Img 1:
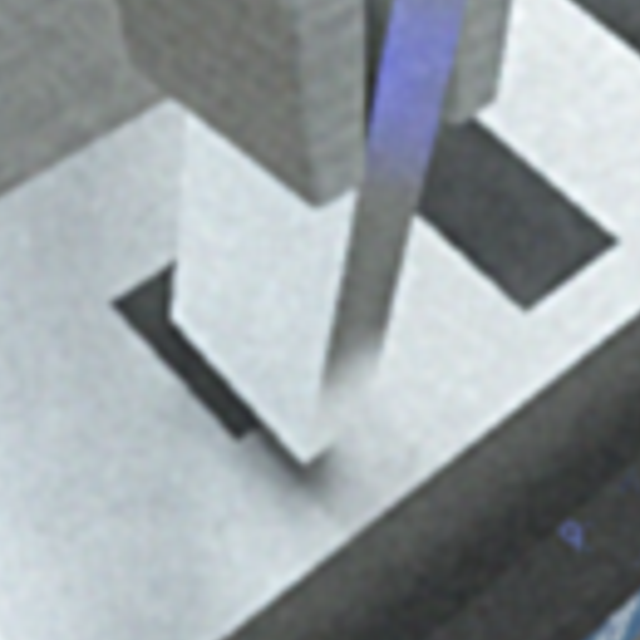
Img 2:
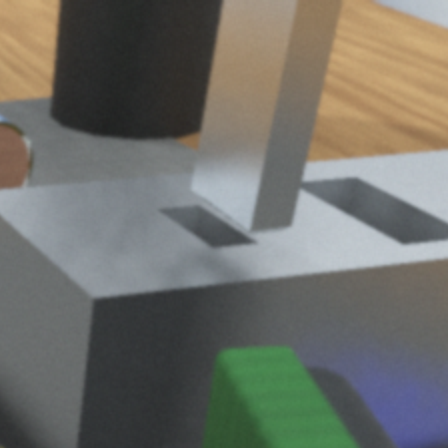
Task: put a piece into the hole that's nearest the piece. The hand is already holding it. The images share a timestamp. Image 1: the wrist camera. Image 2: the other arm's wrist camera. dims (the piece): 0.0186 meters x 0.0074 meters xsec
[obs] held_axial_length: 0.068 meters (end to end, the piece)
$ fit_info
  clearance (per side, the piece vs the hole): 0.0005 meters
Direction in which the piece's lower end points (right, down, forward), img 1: [-0.11, 0.66, 0.74]
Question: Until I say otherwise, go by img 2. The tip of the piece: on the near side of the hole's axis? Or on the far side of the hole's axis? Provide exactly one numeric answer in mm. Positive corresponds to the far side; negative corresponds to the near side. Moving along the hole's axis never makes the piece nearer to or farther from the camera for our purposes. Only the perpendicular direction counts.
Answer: -6.6
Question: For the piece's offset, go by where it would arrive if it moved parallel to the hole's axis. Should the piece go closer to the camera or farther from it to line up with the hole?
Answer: Farther
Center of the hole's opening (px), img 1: (205, 347)
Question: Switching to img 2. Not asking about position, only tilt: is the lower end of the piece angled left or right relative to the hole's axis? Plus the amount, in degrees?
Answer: 1.5° left
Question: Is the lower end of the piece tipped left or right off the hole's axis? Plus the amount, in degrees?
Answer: 1.5° left
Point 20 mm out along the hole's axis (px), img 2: (224, 107)
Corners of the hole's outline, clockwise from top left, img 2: (156, 209), (199, 205), (259, 243), (213, 248)
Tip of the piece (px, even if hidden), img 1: (267, 372)
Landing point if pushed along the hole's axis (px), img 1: (264, 402)
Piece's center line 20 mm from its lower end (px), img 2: (263, 89)
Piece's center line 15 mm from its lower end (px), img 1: (281, 281)
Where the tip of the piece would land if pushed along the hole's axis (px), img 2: (233, 242)
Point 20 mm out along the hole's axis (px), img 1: (211, 218)
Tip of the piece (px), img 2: (238, 212)
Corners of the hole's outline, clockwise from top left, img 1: (107, 303), (176, 258), (306, 392), (236, 442)
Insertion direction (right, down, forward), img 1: [-0.08, 0.69, 0.72]
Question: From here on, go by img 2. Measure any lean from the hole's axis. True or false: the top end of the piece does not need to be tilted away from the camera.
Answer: False
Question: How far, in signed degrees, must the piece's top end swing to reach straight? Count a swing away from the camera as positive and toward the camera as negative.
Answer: +2.5°
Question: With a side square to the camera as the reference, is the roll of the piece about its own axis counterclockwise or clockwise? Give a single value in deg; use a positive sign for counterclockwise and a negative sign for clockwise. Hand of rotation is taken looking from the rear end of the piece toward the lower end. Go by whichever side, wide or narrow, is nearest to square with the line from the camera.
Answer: 34.1
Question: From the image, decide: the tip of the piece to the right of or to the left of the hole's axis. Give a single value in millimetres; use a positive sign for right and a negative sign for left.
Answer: 4.8
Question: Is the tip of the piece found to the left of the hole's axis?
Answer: No
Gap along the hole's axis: 5.0 mm
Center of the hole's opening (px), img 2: (206, 225)
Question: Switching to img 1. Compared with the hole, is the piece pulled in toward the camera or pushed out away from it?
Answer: Pulled in
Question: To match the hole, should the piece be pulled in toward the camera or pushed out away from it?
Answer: Pushed out
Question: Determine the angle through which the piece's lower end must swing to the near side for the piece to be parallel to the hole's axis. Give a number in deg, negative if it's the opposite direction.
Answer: 2.2
